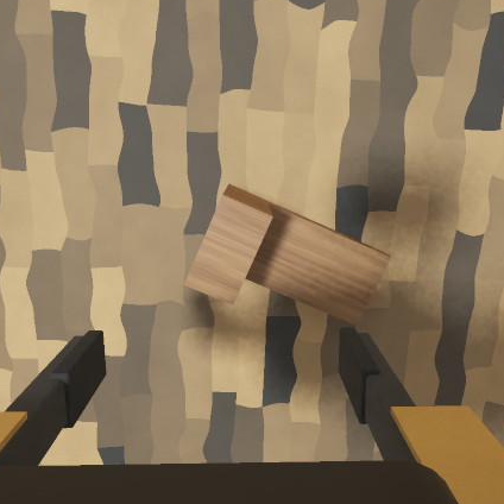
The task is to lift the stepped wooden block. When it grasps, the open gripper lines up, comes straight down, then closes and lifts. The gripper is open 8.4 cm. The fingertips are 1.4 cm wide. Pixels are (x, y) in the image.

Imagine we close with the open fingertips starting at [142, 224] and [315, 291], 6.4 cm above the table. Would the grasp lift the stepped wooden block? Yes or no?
Yes
